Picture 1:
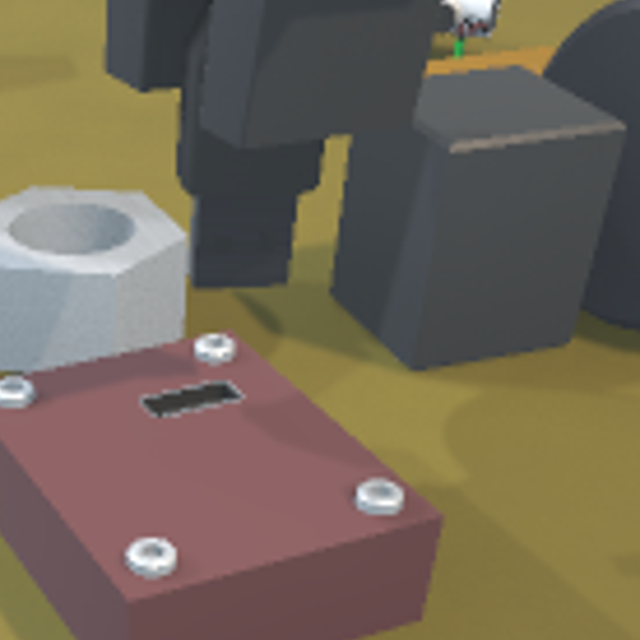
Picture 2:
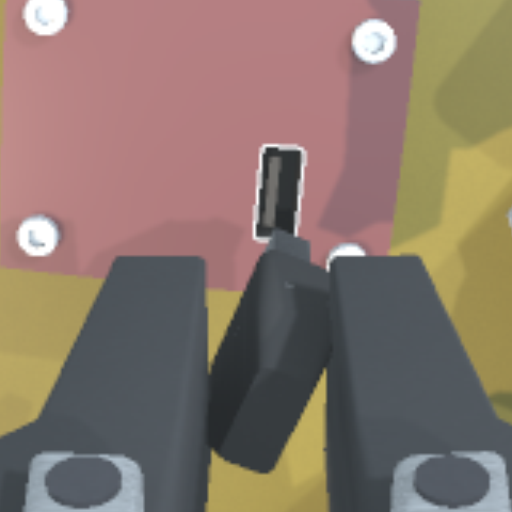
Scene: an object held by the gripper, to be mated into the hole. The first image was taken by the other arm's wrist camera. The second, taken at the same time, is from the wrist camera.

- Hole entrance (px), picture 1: (191, 399)
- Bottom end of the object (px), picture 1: (237, 280)
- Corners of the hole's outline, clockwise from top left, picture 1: (139, 400), (224, 381), (242, 397), (157, 417)
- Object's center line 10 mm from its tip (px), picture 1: (244, 199)
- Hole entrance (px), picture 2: (278, 194)
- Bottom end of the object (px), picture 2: (272, 277)
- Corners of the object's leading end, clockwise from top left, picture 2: (274, 226), (310, 240), (271, 326), (236, 313)
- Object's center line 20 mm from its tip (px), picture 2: (268, 356)
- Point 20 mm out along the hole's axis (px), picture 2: (282, 252)
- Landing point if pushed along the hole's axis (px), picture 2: (271, 231)
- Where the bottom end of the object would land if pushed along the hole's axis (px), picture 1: (228, 392)
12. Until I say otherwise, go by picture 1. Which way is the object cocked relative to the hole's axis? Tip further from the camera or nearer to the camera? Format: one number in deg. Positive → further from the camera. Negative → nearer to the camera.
2
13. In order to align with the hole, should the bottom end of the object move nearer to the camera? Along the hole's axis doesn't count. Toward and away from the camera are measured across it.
Yes
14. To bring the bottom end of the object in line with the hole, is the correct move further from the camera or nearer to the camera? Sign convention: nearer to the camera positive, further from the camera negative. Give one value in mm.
2.2
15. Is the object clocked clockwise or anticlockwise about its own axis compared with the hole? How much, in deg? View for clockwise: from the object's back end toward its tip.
Clockwise, 17°
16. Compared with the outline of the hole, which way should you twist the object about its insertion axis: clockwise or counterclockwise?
Twist it counterclockwise.
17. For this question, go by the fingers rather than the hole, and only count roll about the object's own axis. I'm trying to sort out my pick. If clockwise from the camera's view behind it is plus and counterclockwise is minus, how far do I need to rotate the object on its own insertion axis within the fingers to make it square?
-22°
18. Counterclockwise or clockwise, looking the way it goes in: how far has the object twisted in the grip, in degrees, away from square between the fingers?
clockwise, 22 degrees
